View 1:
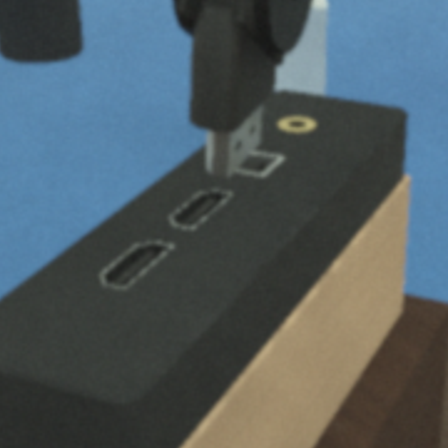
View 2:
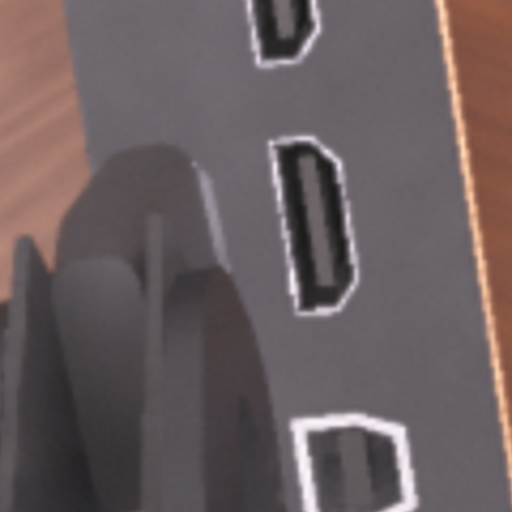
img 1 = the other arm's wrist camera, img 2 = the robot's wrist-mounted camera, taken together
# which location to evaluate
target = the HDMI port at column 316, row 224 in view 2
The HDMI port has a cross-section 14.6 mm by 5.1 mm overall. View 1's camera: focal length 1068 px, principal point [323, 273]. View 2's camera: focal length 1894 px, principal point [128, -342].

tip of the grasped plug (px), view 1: [231, 158]
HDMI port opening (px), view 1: [198, 208]
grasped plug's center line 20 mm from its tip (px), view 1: [237, 39]
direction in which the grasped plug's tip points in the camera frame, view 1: [-0.09, 0.84, 0.54]
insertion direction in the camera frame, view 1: [-0.02, 0.87, 0.49]
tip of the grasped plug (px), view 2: [196, 240]
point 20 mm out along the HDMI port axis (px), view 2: [309, 322]
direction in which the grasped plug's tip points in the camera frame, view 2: [0.22, -0.04, 0.97]
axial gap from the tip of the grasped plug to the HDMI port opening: 12.3 mm
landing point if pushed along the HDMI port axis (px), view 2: [209, 187]
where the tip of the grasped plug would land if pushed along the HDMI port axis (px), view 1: [232, 227]

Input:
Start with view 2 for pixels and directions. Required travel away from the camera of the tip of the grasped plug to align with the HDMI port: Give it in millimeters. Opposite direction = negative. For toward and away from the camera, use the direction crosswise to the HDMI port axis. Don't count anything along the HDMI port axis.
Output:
1.4

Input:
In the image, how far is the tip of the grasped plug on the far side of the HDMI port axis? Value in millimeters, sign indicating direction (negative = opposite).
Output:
-1.4

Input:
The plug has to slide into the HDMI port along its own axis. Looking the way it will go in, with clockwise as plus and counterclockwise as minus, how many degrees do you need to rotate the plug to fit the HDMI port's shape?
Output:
+4°

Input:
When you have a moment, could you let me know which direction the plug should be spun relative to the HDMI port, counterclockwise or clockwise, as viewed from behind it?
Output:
Clockwise

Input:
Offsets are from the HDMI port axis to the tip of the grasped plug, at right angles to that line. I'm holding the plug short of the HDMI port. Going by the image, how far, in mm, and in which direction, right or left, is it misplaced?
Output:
9.4 mm, left

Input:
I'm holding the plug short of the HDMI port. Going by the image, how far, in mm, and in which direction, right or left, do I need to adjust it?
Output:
9.4 mm, right

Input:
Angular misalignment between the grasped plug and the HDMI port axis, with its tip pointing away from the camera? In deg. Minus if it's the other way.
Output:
0
